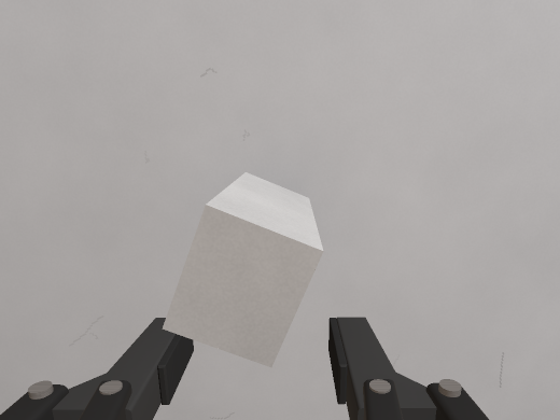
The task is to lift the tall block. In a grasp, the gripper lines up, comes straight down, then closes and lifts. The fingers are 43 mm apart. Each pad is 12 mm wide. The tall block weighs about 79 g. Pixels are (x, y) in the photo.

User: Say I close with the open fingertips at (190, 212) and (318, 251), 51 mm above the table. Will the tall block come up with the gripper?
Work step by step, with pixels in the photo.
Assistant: Way in: clear.
The fingers overlap it by 35 mm from their tips.
Width at the pads: 29 mm
Once gripped, the pads press on it head-on.
Weight: about 79 g
Center of mass: (255, 245), 7 mm horizontally from the middle of where it's gripped
The pads can hold that.
Answer: Yes.
